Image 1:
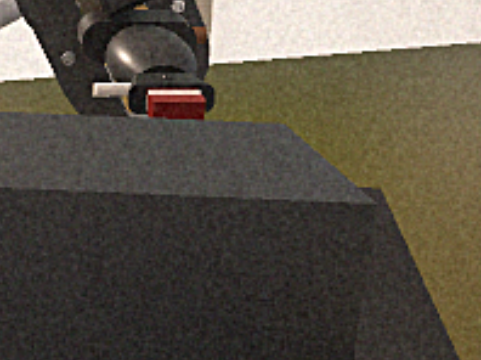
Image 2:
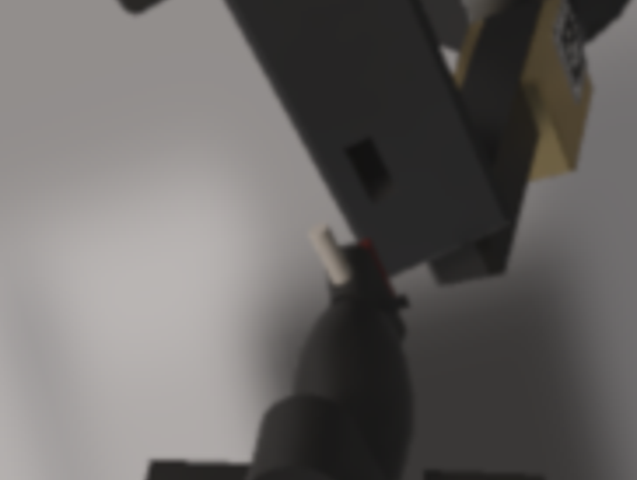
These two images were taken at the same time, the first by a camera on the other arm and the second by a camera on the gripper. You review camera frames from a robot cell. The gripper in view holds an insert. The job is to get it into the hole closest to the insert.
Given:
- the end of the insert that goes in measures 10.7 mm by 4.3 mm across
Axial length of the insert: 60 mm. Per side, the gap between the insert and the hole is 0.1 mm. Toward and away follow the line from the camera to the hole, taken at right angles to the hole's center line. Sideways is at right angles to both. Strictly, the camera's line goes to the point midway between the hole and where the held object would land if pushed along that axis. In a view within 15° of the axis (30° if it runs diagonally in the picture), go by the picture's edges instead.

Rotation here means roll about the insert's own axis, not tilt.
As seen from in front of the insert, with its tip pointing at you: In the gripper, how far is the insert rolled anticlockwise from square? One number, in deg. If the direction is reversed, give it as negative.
-26
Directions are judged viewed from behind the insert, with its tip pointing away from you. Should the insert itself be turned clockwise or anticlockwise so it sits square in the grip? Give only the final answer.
clockwise
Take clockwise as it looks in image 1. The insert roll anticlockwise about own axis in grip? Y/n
no
